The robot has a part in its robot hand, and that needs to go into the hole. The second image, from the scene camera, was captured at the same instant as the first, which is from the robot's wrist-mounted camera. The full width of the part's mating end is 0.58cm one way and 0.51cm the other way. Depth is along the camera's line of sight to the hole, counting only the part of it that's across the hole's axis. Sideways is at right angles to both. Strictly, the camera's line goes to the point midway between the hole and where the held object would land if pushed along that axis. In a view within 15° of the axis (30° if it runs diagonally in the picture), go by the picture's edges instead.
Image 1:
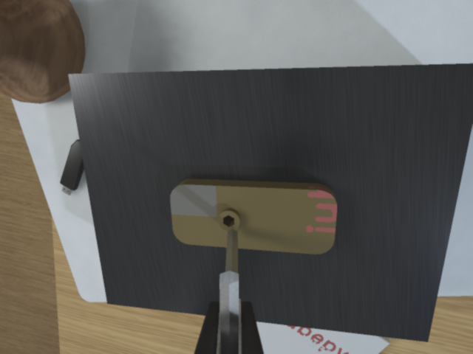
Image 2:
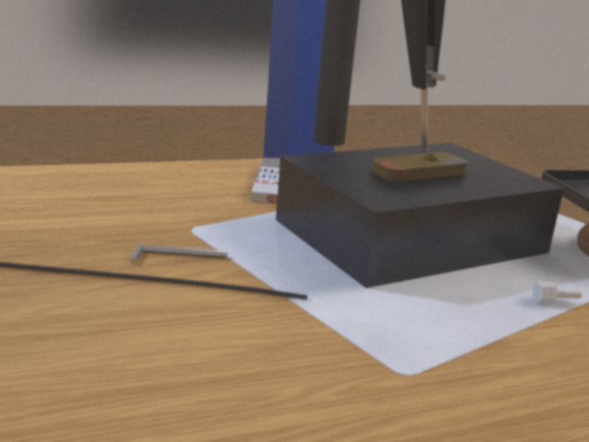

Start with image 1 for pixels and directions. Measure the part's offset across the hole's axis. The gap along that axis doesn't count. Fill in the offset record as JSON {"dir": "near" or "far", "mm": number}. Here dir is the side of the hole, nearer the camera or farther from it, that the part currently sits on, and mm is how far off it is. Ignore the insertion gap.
{"dir": "far", "mm": 4.6}

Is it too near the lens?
No

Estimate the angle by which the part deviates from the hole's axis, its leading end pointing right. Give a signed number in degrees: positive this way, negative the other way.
-10

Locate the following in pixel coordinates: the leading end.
[232, 233]

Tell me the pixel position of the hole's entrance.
[228, 221]

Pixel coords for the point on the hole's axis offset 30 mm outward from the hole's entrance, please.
[213, 252]

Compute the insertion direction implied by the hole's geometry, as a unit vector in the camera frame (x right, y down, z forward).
[0.18, -0.29, 0.94]

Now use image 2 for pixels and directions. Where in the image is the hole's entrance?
[430, 155]

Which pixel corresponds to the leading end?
[424, 151]

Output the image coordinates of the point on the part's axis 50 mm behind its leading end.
[424, 95]

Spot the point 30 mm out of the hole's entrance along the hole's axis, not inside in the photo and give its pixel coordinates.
[436, 121]

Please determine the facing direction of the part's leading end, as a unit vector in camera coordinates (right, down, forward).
[0.09, 0.90, 0.44]

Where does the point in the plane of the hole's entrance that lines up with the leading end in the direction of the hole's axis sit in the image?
[424, 153]

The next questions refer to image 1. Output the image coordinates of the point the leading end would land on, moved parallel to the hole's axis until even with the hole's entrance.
[233, 232]

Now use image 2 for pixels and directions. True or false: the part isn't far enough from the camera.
False

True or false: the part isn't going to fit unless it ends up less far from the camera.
True
